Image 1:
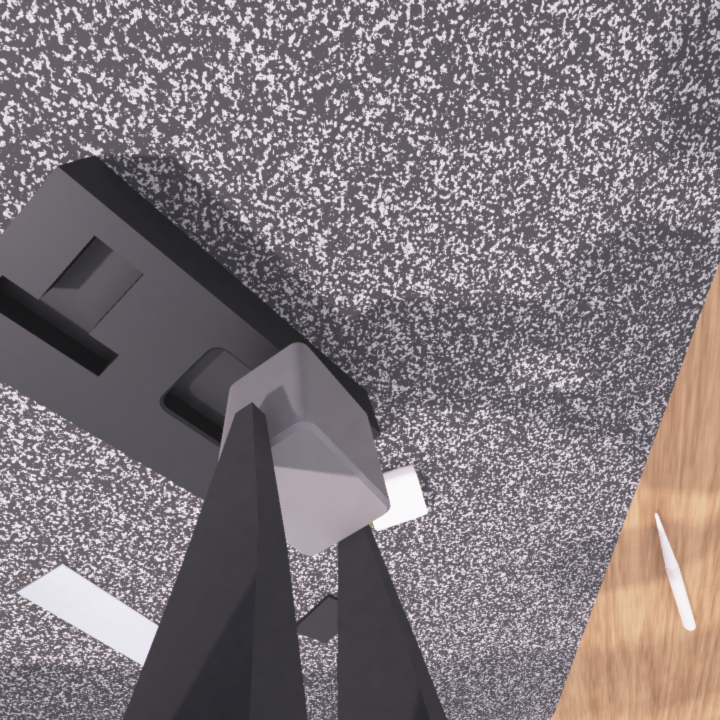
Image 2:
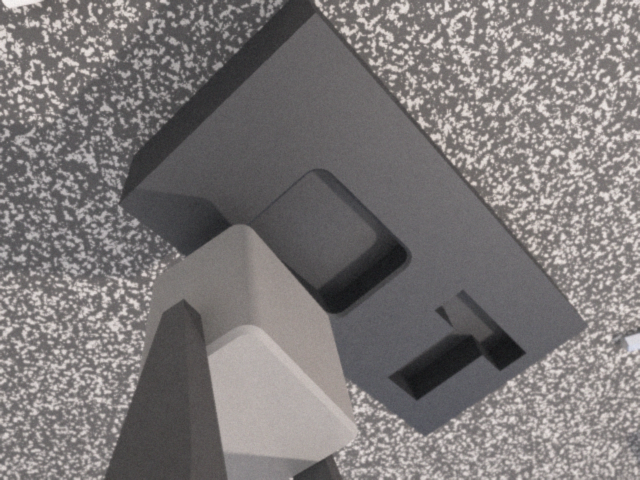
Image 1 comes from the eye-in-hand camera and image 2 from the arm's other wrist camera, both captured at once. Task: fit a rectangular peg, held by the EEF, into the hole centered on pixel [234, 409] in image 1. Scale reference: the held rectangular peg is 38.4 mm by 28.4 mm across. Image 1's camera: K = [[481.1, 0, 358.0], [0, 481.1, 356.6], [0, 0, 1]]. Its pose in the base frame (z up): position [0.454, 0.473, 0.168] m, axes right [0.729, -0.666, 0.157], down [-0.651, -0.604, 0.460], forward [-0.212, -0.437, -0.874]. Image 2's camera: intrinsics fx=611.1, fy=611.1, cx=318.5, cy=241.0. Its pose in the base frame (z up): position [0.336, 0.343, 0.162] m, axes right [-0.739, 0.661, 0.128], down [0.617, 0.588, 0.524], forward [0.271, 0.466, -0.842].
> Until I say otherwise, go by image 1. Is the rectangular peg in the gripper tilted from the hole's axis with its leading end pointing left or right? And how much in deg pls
1° right
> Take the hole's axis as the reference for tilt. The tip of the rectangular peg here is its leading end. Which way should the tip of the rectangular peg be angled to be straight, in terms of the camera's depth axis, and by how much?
Away from the camera, 2°
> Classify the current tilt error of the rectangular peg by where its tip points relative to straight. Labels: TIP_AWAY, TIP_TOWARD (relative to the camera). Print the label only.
TIP_TOWARD
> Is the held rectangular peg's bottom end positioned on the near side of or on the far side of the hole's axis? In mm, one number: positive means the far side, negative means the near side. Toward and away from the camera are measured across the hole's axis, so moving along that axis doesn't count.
-9.1
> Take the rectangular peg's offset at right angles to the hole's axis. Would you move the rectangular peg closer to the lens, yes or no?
No
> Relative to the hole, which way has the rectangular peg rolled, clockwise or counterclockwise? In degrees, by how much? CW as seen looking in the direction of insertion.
8° clockwise
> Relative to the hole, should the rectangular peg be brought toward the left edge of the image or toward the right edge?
It should be brought toward the left edge.
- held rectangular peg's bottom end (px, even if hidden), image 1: [301, 403]
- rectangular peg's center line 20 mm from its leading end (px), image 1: [304, 444]
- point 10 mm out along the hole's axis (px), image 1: [232, 426]
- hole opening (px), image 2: [327, 249]
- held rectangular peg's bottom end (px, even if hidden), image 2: [244, 301]
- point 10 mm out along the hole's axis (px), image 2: [333, 271]
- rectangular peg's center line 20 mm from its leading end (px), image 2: [247, 354]
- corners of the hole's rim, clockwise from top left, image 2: [234, 240], [318, 166], [414, 258], [334, 320]
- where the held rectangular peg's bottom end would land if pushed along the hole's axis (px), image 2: [243, 277]
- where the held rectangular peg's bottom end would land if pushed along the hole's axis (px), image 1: [299, 386]
